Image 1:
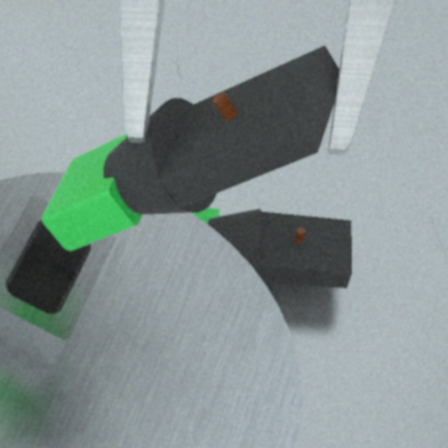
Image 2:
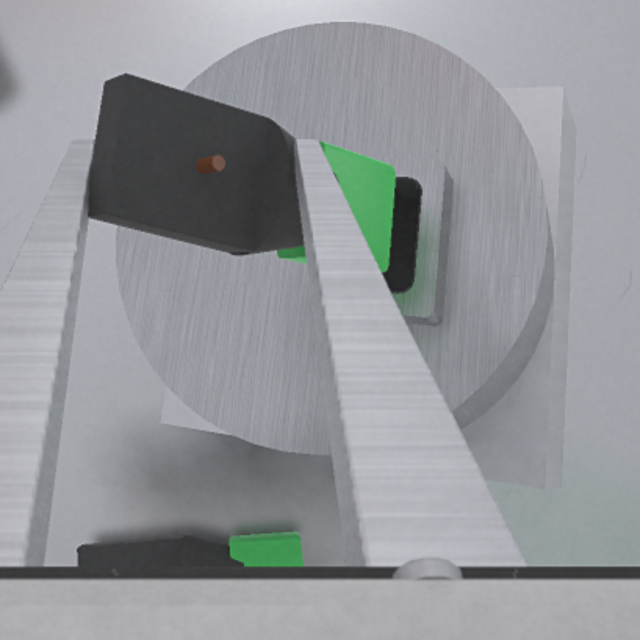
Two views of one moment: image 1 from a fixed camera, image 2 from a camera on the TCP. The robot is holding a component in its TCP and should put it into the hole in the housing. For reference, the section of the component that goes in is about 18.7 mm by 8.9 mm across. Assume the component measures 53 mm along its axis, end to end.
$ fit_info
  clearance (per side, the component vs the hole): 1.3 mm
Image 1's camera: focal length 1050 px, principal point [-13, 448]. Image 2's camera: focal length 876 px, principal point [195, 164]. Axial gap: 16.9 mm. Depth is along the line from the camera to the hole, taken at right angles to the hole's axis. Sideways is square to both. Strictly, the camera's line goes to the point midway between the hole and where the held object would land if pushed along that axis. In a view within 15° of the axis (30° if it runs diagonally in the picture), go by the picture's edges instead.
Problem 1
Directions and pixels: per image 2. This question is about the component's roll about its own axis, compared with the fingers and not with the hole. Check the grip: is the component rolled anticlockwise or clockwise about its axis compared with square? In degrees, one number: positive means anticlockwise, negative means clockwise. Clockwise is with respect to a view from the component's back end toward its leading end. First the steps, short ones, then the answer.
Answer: Across its leading end, its midline runs from [369, 272] to [377, 170]
Square in the fingers, that would run from [377, 270] to [369, 172]
So it's rolled about 13° clockwise
Answer: -13
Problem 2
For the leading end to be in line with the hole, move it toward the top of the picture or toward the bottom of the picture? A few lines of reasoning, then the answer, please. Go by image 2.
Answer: Leading end at [373, 220], hole at [384, 233]
Gap along the axis ≈ 16.9 mm
Pushed straight in, it lands at [392, 242]
Its miss has a component of 9.6 px toward the bottom of the picture
Scale that way ≈ 5.21 px/mm
Offset = 9.6 / 5.21 = 1.8 mm
Answer: up
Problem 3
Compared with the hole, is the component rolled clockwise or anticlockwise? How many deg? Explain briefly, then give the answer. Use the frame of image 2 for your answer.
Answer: Across its leading end, its midline runs from [369, 272] to [377, 170]
Matched to the hole, that would run from [369, 272] to [377, 170]
So it's rolled about 0°
Answer: 0°
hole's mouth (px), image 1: [49, 265]
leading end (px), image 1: [70, 204]
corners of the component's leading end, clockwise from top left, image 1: [72, 158], [97, 191], [67, 252], [40, 219]
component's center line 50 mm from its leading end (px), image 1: [306, 104]
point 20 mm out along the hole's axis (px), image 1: [80, 204]
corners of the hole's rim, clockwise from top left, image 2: [360, 177], [420, 180], [410, 292], [348, 286]
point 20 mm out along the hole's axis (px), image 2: [360, 206]
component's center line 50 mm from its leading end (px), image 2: [120, 149]
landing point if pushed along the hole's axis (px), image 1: [44, 256]
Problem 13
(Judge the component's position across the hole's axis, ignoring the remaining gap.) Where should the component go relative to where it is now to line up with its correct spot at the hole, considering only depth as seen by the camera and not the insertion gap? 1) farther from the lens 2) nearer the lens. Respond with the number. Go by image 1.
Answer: 2
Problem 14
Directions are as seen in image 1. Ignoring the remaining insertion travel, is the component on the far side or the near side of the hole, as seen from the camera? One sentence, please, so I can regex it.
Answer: It is on the far side.
